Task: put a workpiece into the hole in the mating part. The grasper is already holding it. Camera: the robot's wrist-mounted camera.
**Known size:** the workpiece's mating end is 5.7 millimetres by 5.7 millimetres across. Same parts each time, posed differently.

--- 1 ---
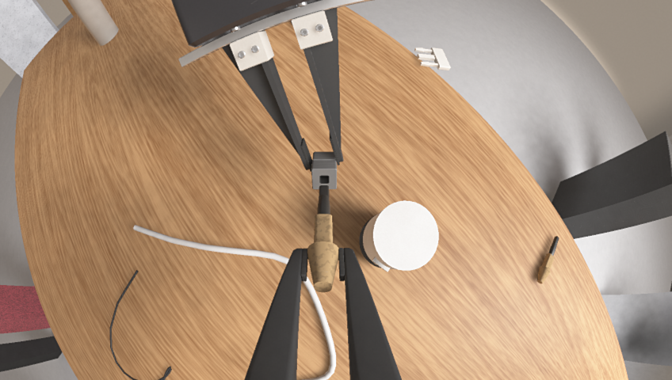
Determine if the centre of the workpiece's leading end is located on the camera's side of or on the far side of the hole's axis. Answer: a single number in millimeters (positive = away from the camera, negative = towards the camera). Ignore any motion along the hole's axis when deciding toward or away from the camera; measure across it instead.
0.0
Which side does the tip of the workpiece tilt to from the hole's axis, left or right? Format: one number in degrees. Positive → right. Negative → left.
0.0
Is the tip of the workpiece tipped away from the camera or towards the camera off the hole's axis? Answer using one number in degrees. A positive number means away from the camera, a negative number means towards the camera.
0.0
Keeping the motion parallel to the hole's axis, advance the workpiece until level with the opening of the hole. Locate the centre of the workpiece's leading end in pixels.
(324, 179)
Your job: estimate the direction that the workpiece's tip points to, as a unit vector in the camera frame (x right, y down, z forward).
[-0.03, -0.60, 0.80]
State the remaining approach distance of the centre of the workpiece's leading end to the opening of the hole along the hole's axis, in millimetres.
9.9 mm

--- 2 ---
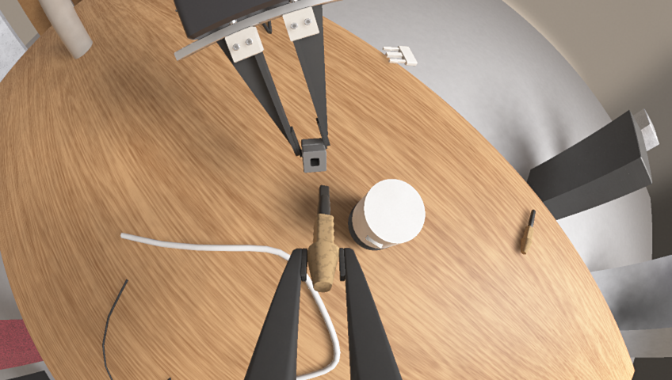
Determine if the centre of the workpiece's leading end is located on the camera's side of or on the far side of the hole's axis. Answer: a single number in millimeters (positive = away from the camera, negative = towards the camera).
5.5
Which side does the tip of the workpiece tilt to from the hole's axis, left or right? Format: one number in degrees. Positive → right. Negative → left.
8.3
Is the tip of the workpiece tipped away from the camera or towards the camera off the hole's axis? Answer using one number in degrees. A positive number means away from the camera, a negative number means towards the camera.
-1.1
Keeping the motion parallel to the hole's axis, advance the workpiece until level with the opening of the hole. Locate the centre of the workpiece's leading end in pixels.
(319, 168)
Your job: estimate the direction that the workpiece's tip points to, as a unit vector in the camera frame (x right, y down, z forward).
[-0.03, -0.60, 0.80]
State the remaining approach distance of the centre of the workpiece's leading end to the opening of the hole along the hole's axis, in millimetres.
24.8 mm

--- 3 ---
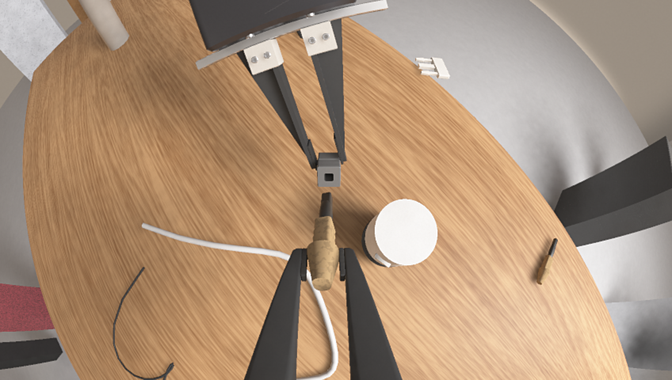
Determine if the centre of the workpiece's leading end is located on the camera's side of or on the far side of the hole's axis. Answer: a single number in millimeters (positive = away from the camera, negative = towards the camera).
1.1
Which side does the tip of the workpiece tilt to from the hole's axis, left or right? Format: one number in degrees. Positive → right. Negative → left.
1.2
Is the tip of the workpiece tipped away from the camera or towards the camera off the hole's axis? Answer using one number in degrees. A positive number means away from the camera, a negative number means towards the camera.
3.4
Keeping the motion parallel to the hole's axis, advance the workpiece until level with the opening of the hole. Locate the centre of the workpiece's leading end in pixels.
(327, 178)
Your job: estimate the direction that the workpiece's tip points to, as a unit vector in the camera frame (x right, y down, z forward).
[0.01, -0.51, 0.86]
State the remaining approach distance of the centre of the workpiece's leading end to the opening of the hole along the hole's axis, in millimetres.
20.1 mm

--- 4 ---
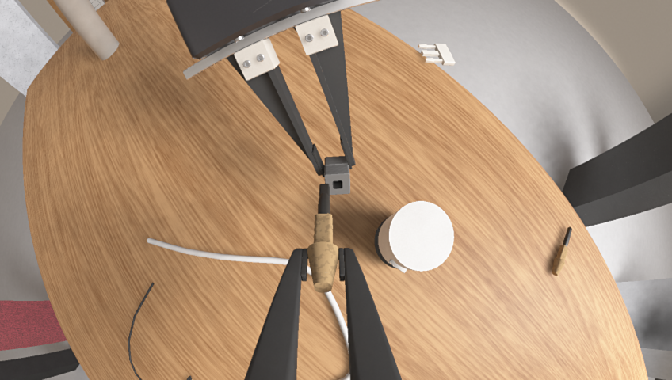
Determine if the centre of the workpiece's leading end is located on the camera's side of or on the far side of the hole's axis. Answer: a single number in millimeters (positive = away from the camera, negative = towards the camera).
-3.7
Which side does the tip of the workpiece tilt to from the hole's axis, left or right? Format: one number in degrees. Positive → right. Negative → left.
0.3
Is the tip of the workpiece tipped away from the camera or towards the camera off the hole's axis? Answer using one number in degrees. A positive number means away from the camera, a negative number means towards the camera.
-1.6
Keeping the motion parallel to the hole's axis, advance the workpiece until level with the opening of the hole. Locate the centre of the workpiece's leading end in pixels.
(324, 180)
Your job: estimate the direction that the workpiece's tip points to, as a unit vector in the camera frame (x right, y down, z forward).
[-0.02, -0.62, 0.79]
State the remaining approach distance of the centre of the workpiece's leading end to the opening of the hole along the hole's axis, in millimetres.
7.4 mm

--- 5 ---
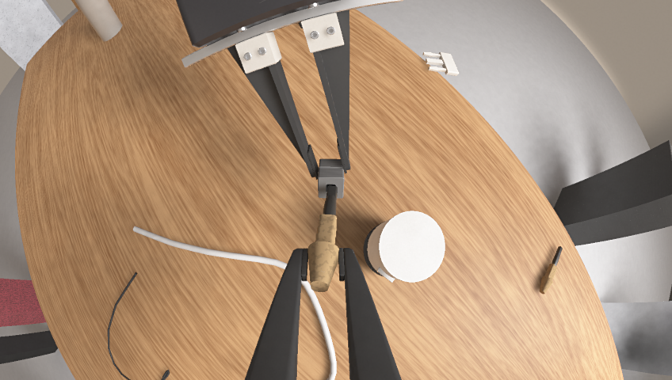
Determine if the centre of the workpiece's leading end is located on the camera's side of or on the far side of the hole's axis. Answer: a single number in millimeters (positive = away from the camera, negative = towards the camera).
-1.2
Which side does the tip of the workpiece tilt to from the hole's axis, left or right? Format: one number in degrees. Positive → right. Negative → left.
4.6
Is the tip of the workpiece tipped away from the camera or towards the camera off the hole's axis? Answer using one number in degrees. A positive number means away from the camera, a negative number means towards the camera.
0.2
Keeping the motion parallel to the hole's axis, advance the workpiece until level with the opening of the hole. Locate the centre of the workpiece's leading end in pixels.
(332, 186)
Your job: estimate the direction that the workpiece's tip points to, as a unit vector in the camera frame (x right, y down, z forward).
[0.07, -0.59, 0.81]
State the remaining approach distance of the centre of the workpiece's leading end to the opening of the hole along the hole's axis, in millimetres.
2.8 mm

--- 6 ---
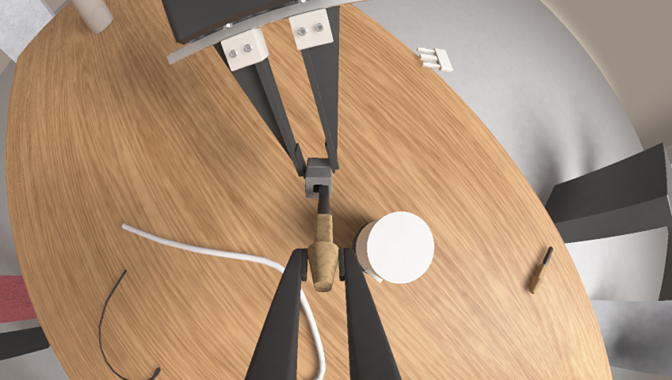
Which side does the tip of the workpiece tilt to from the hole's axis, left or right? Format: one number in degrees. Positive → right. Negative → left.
0.1
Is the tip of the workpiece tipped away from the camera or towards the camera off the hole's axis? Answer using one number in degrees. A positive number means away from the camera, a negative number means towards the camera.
1.7
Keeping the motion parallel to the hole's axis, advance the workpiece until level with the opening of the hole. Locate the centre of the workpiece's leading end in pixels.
(324, 188)
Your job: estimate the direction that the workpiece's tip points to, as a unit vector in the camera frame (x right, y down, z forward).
[-0.03, -0.60, 0.80]
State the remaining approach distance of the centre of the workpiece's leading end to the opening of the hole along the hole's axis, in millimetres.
0.2 mm

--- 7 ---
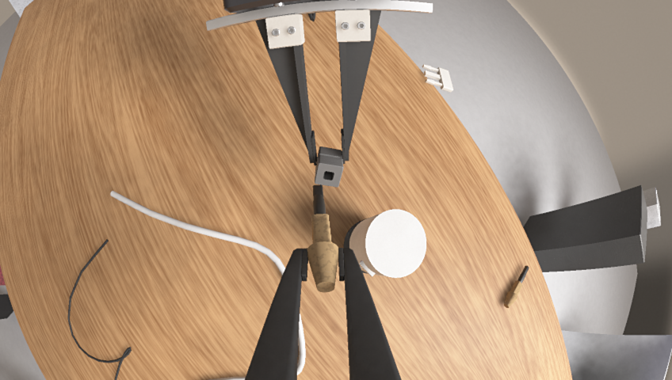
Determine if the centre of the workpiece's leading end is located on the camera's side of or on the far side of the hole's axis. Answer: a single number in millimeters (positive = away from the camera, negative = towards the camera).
2.8
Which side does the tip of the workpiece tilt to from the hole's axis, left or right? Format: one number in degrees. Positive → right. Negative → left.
-4.3
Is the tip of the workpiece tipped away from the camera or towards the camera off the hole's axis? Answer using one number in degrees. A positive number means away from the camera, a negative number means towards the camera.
-0.5
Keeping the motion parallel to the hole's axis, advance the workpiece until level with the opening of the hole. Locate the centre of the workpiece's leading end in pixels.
(318, 179)
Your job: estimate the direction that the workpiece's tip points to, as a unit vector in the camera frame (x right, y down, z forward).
[-0.10, -0.60, 0.79]
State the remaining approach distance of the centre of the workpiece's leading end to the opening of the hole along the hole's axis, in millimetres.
9.6 mm

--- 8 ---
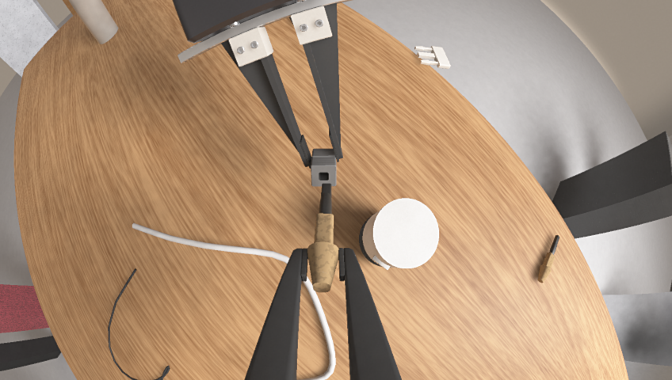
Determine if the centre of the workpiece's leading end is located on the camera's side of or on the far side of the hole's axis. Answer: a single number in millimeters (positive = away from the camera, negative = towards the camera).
0.8
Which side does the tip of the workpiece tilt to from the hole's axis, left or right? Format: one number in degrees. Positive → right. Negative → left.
1.8
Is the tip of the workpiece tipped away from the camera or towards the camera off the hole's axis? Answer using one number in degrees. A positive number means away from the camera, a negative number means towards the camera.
-1.9
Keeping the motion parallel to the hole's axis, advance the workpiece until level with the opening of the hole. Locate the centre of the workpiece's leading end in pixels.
(326, 177)
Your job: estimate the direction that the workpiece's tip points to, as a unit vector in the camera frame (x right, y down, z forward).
[0.01, -0.62, 0.78]
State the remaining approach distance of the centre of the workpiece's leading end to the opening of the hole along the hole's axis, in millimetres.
9.8 mm
